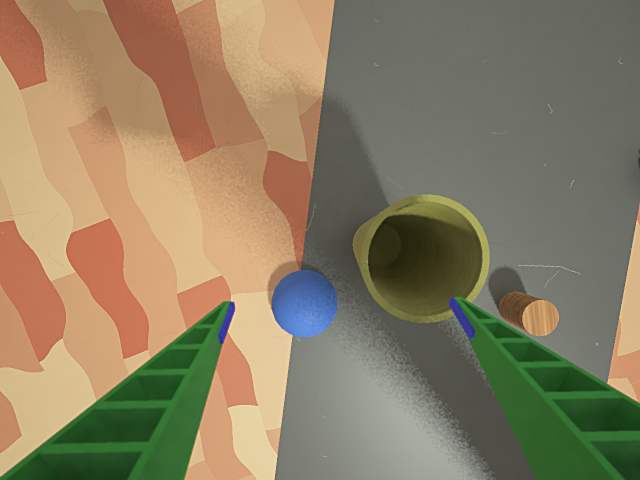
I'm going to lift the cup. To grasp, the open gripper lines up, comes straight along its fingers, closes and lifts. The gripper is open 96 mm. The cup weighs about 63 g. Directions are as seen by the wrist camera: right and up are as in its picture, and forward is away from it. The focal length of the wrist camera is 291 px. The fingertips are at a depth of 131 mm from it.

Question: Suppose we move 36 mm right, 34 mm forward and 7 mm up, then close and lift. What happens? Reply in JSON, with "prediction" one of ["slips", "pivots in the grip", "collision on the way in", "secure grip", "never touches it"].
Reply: {"prediction": "secure grip"}
